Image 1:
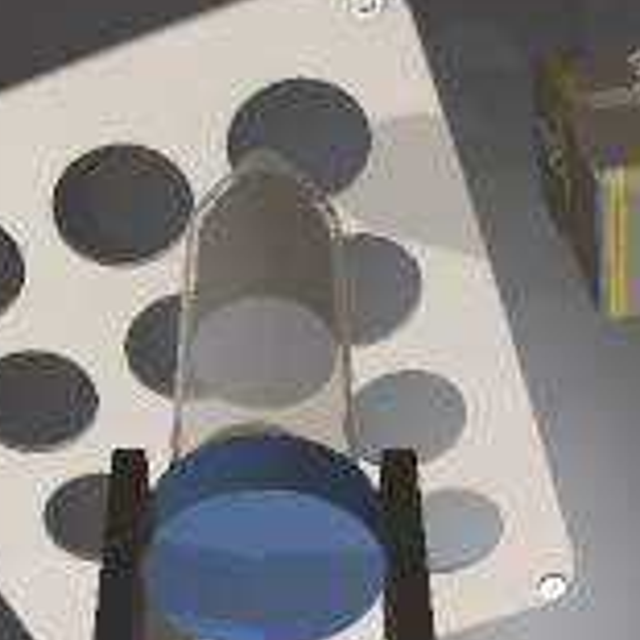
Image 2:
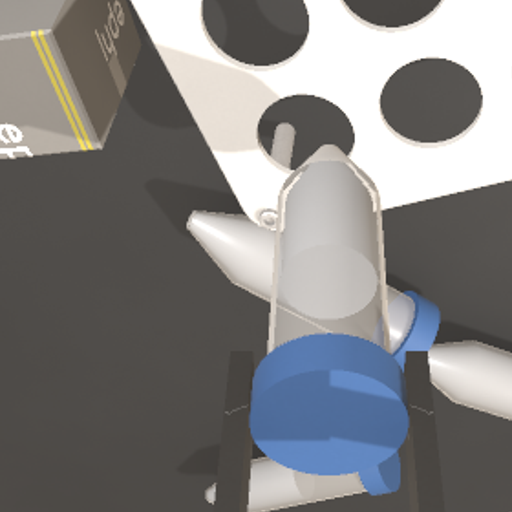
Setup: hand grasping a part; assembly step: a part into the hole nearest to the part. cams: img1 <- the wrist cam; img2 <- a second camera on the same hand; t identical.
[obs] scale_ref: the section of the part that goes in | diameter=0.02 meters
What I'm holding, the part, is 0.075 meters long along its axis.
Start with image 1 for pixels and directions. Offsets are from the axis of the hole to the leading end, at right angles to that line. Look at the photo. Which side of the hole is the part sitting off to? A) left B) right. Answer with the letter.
A
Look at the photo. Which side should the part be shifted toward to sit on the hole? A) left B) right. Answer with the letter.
B
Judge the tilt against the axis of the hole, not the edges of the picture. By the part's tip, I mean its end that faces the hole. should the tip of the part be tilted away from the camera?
yes
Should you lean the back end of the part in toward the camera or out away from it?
toward
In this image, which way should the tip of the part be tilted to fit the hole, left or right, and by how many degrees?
Left, 5 degrees
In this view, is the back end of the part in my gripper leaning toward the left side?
Yes
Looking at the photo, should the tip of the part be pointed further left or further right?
It should be pointed further left.
